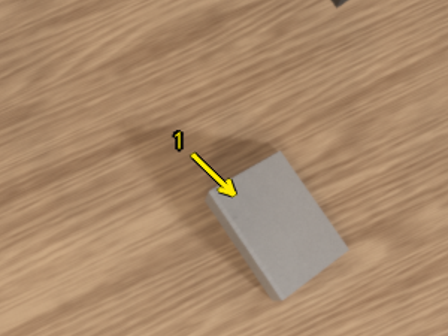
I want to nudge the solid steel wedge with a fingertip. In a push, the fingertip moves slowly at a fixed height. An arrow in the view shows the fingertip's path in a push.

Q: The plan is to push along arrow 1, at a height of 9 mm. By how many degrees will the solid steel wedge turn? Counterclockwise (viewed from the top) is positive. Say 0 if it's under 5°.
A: 0
